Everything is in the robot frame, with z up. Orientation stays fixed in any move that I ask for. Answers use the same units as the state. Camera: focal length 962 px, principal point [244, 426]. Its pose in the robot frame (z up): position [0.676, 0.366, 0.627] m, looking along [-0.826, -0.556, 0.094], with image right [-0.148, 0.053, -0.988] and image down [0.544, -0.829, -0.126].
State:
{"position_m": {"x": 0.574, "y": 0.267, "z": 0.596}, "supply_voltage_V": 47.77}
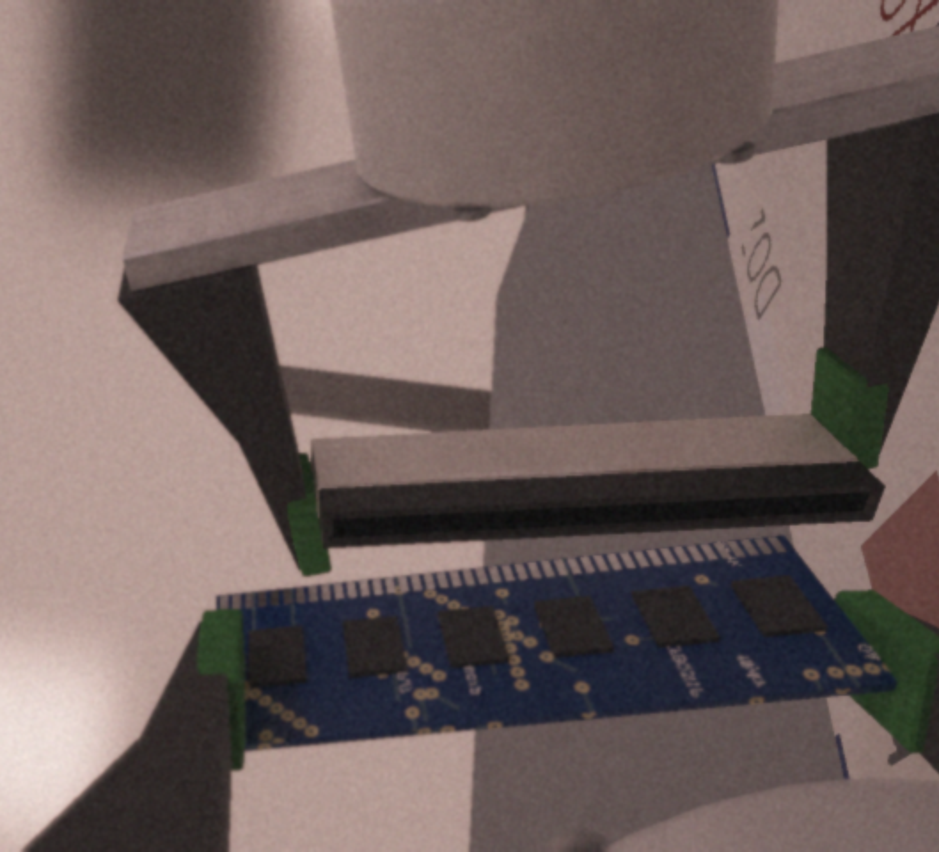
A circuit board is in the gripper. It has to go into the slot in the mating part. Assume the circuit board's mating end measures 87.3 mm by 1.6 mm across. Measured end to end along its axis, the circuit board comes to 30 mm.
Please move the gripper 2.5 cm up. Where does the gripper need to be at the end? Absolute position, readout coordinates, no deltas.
{"x": 0.574, "y": 0.267, "z": 0.621}
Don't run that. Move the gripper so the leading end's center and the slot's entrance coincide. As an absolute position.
{"x": 0.558, "y": 0.268, "z": 0.577}
